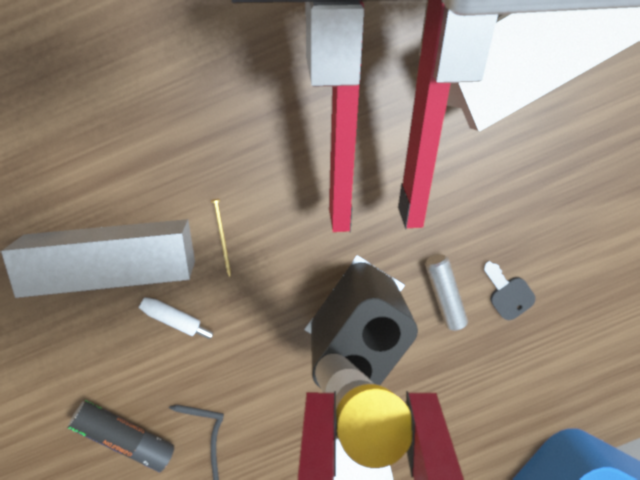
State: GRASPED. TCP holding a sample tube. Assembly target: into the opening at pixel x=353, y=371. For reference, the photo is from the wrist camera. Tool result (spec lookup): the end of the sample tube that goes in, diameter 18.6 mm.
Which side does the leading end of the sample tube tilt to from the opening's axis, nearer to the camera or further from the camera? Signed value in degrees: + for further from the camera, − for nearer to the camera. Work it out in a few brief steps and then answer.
Leading end at (333, 372)
50 mm back along its center line: (347, 391)
If it were straight, that would be at (340, 437)
The difference has a component of 38.8 px nearer to the camera
At about 2.12 px/mm, that's 38.8 / 2.12 = 18.3 mm
Its back end leans asin(18.3 / 50) = 21° that way, so its leading end points further from the camera
Final answer: 21

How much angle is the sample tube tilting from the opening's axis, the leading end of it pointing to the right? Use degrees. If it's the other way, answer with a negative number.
-6

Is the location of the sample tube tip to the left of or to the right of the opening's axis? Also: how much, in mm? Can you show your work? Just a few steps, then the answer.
Leading end at (333, 372), opening at (353, 371)
Gap along the axis ≈ 7.9 mm
Pushed straight in, it lands at (332, 364)
Its miss has a component of 19.4 px to the left
Scale that way ≈ 1.91 px/mm
Offset = 19.4 / 1.91 = 10.2 mm
Final answer: Left, 10.2 mm

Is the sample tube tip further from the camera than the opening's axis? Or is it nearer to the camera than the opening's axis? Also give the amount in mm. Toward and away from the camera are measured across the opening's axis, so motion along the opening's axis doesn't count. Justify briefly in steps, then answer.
Leading end at (333, 372), opening at (353, 371)
Gap along the axis ≈ 7.9 mm
Pushed straight in, it lands at (332, 364)
Its miss has a component of 9.9 px nearer to the camera
Scale that way ≈ 1.7 px/mm
Offset = 9.9 / 1.7 = 5.8 mm
Final answer: Nearer, 5.8 mm
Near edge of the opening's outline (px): (351, 354)
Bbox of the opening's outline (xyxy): [334, 354, 372, 388]
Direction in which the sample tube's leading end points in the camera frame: [-0.09, 0.11, 0.99]
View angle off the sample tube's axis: 11°
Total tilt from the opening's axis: 22°
